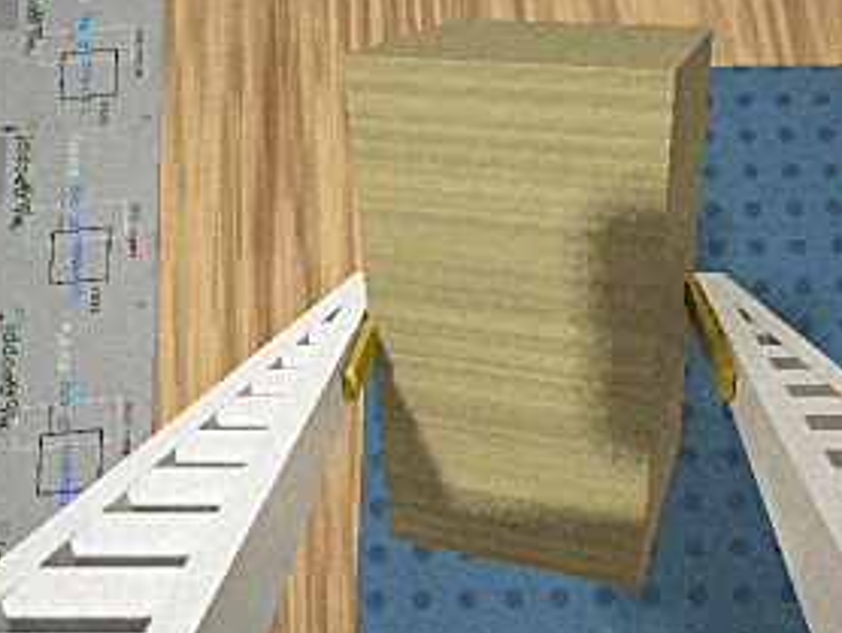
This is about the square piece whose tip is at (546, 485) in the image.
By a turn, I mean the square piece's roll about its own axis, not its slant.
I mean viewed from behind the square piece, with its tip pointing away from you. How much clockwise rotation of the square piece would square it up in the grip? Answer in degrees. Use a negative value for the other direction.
-17

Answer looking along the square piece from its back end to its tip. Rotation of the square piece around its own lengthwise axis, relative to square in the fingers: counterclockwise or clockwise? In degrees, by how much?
17° clockwise

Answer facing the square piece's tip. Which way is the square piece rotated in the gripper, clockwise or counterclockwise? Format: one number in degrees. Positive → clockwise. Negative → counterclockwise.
-17

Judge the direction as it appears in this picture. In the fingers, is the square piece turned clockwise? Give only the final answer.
yes
